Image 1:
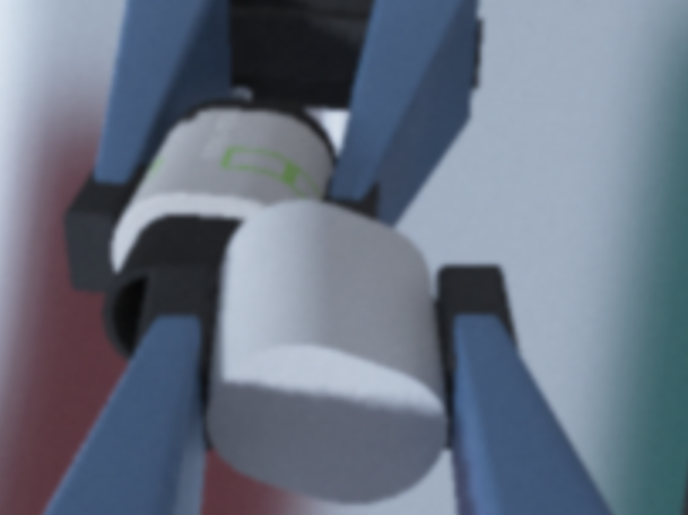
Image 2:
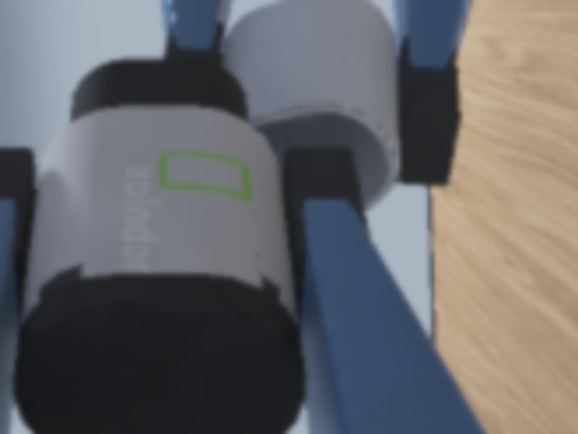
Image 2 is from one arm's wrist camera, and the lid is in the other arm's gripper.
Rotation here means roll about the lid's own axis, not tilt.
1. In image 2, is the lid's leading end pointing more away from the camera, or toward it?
toward
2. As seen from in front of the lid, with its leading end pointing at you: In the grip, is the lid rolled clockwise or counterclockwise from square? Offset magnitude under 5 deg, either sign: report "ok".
counterclockwise
